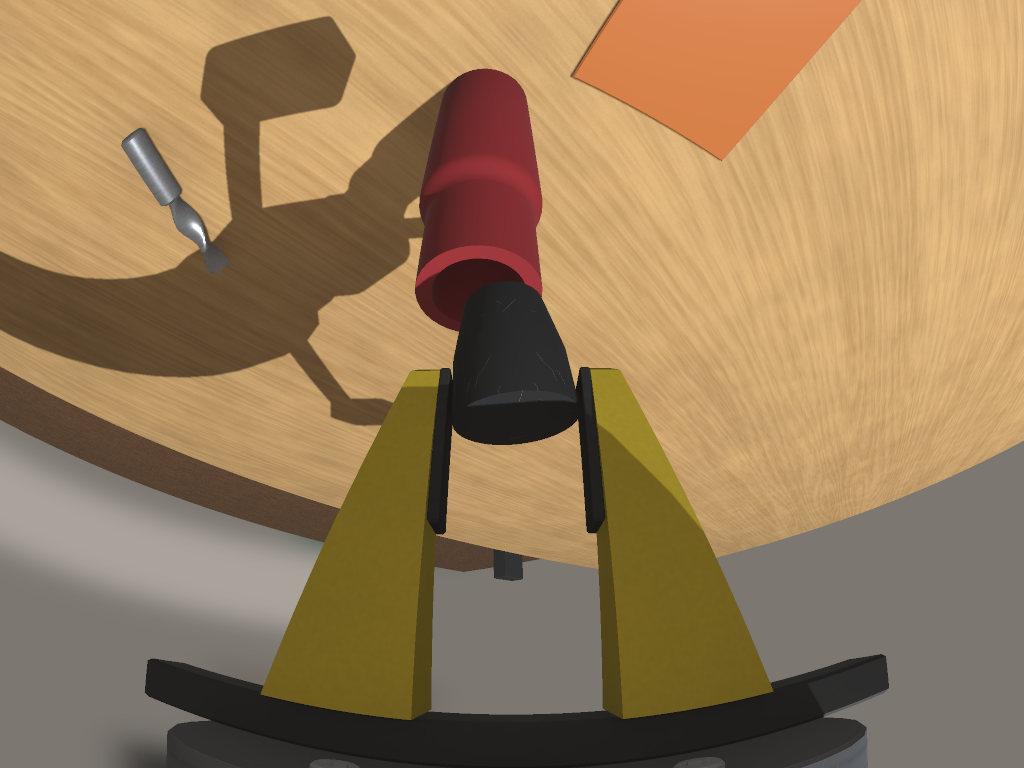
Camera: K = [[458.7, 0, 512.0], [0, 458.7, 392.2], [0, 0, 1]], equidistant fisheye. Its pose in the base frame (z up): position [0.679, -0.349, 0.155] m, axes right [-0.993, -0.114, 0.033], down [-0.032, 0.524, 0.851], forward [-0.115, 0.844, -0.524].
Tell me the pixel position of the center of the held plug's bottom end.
(503, 307)
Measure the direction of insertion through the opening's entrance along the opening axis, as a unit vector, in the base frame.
[0.00, 0.00, -1.00]
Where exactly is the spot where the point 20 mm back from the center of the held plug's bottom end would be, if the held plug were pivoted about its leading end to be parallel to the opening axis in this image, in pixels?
(506, 403)
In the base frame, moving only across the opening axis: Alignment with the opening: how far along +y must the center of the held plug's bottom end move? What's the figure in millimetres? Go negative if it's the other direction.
6
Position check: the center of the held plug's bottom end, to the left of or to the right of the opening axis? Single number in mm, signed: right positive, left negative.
5
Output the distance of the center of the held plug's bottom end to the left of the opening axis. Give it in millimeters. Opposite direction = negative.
-5
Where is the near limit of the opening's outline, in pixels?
(477, 258)
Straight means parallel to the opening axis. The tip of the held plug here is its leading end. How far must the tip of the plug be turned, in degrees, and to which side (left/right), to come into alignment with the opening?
4 degrees, right
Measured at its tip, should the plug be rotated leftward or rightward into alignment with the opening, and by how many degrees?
Rightward, 4°
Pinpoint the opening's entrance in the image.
(478, 294)
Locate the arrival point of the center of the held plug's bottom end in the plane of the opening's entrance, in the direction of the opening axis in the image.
(502, 272)
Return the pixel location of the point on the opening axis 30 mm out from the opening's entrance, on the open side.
(476, 426)
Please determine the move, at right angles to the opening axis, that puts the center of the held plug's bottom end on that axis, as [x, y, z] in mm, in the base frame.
[4.3, 6.5, 0.0]
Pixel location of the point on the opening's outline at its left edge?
(431, 294)
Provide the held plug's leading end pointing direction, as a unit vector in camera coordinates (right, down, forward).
[-0.10, -0.88, 0.46]
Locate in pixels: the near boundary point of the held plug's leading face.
(504, 281)
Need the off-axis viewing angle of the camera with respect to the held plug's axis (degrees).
52 degrees
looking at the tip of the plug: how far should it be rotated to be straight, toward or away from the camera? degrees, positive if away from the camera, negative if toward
+4°
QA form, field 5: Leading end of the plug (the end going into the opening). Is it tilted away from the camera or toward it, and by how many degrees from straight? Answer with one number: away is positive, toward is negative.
-4°
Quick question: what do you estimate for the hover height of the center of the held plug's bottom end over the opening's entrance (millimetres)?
9 mm
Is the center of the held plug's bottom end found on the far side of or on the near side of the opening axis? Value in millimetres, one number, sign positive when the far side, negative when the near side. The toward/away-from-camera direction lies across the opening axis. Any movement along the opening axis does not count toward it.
-6
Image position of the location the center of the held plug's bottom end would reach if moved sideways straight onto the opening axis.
(477, 329)
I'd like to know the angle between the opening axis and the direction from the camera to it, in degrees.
46 degrees
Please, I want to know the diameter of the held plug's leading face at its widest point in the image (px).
79 px
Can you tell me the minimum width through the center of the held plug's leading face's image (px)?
48 px
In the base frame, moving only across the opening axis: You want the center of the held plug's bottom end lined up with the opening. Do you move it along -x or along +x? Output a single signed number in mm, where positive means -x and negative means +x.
-4
